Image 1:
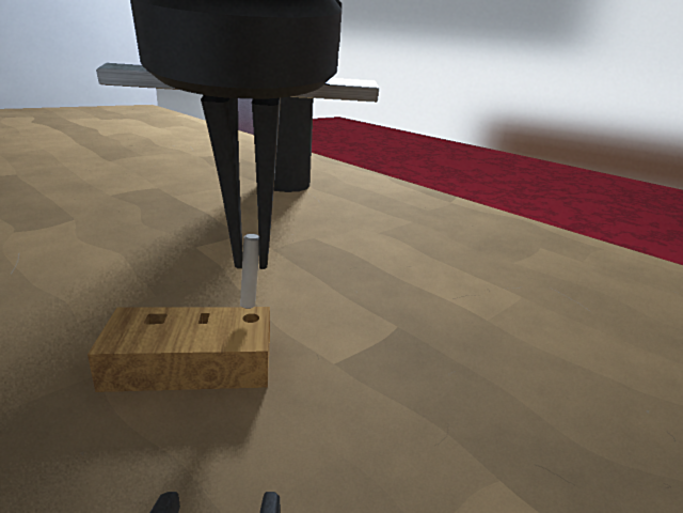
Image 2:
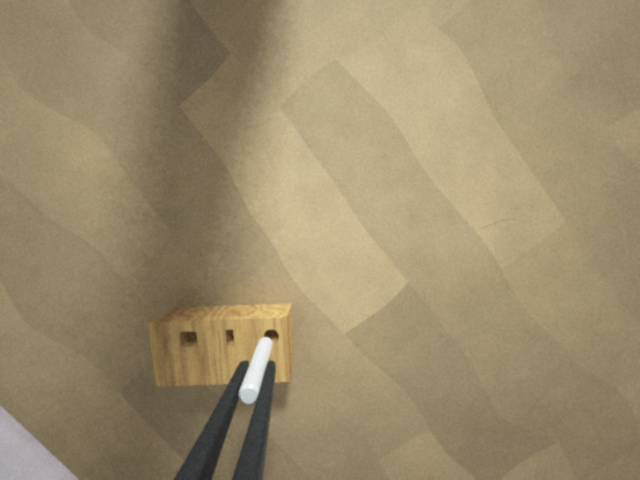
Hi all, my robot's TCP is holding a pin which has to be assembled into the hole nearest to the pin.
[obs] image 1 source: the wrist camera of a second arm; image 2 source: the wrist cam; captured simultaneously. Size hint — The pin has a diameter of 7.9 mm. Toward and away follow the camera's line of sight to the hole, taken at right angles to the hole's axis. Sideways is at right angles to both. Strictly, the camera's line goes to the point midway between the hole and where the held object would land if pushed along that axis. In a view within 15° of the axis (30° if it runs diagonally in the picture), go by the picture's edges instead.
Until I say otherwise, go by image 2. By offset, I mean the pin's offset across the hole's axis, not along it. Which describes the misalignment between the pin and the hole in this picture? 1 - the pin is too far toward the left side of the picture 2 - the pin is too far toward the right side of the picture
1

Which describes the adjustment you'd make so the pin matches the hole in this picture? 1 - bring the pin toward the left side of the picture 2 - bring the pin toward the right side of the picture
2

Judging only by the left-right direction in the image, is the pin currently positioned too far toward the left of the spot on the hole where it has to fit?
Yes

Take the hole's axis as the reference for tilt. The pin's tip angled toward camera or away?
away

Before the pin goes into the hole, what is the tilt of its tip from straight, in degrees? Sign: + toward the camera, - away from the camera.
-4°

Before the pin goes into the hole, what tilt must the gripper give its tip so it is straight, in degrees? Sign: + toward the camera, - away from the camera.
+4°

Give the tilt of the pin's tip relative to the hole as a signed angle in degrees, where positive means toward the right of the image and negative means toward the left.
-3°

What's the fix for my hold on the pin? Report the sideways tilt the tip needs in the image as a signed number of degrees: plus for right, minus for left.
3°
